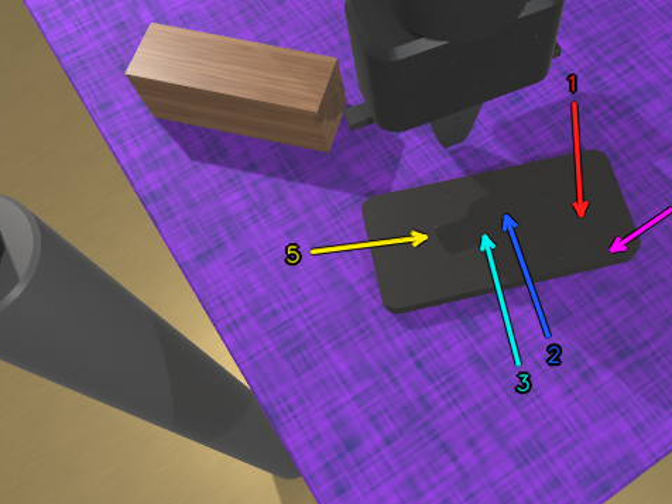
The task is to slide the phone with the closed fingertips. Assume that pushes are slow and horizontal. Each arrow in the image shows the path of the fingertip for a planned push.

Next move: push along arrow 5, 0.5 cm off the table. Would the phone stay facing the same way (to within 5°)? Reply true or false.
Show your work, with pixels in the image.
The push goes from (312, 251) to (424, 237).
In the image, it goes mostly right.
The center of mass is at (498, 228).
The push's line passes through the center of mass.
Pushing right, through the center of mass, slides it with almost no turn.
Answer: true
